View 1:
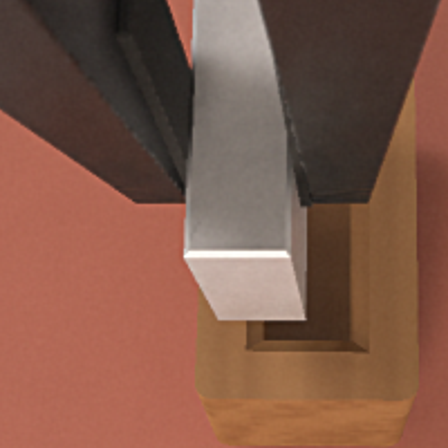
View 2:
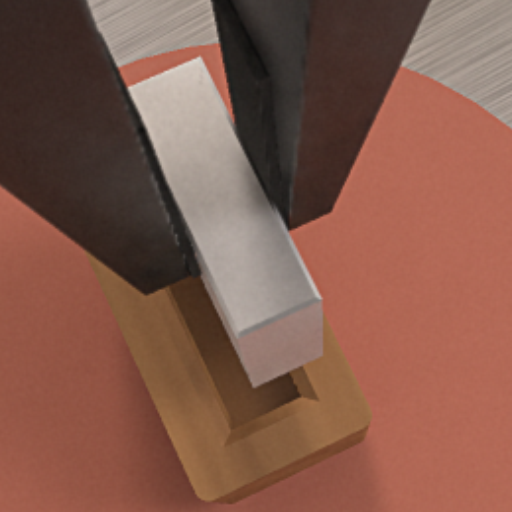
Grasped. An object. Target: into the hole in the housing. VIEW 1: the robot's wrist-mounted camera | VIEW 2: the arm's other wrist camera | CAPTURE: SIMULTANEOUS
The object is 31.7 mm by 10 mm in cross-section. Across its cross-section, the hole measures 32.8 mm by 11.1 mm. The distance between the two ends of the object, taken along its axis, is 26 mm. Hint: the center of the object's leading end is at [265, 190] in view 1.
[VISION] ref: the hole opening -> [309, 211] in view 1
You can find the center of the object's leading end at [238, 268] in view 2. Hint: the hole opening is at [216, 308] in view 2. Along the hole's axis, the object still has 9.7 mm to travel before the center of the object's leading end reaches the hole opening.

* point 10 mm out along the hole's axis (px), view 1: [309, 178]
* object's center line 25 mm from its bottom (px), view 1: [241, 100]
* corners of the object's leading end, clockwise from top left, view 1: [230, 69], [305, 69], [301, 316], [223, 316]
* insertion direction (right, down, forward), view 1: [-0.05, 0.28, 0.96]
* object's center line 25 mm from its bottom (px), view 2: [218, 193]
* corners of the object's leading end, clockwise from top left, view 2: [161, 184], [221, 158], [318, 354], [255, 383]
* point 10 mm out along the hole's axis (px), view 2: [207, 293]
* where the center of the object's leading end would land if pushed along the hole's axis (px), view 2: [244, 284]
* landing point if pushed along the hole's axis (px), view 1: [268, 221]

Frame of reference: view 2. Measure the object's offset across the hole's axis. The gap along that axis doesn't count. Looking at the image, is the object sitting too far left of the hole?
No

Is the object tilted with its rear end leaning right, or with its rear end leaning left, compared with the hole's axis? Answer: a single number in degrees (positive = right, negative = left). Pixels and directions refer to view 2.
1

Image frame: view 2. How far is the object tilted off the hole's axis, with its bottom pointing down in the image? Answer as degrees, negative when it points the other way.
5

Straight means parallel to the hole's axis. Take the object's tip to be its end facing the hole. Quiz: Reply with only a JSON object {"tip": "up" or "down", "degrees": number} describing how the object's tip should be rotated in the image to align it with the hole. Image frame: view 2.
{"tip": "up", "degrees": 5}

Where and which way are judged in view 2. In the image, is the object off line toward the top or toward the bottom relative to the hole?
Toward the top

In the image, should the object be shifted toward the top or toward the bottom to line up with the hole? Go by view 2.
Toward the bottom

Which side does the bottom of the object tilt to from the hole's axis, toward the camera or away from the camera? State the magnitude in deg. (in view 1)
away, 4°

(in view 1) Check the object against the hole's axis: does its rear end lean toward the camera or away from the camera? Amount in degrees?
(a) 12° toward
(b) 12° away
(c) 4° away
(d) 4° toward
d

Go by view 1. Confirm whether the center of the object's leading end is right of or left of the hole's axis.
left
